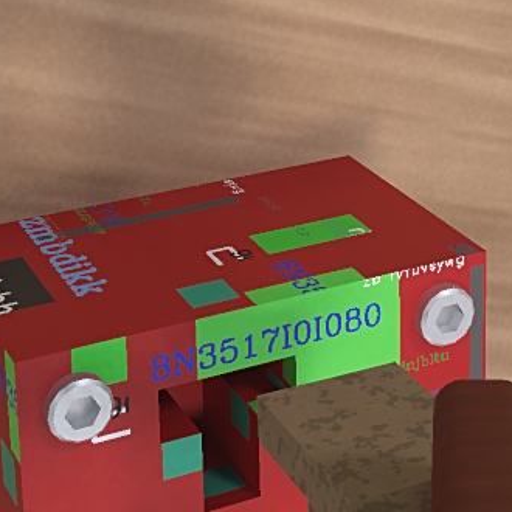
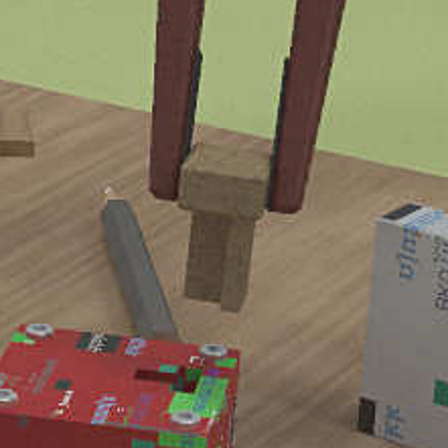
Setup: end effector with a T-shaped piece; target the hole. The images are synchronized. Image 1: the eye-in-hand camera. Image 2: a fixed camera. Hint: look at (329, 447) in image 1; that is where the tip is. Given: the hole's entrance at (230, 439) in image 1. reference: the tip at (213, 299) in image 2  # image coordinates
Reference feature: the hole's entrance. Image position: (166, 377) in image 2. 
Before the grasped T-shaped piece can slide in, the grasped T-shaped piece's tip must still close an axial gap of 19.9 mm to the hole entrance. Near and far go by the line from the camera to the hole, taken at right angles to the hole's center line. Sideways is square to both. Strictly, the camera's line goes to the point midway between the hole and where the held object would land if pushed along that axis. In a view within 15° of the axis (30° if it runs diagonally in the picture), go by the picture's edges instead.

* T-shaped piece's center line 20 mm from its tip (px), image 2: (223, 211)
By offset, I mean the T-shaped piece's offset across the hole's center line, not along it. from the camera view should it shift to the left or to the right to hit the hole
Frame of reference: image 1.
to the left
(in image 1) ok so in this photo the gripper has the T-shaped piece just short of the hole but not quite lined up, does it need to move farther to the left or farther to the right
farther to the left
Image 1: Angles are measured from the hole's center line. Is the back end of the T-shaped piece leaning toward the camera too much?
Yes
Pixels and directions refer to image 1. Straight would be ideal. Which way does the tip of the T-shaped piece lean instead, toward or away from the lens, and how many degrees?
Away from the lens, 2.9°
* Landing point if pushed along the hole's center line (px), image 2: (207, 384)
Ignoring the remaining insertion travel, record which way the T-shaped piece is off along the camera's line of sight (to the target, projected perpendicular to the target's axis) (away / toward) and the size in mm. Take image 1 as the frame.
Toward, 7.1 mm
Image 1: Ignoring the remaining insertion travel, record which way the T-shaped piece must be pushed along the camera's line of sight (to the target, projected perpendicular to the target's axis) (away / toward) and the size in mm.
Away, 7.1 mm
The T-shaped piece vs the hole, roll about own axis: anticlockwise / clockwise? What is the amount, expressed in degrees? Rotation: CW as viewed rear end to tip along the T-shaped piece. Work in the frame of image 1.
0.2° anticlockwise
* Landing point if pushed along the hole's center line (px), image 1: (237, 349)
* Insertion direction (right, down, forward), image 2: [-0.06, 0.91, 0.41]
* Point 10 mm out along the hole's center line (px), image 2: (169, 335)
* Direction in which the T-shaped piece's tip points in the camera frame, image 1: [-0.43, -0.17, 0.88]
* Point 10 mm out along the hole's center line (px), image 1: (273, 490)
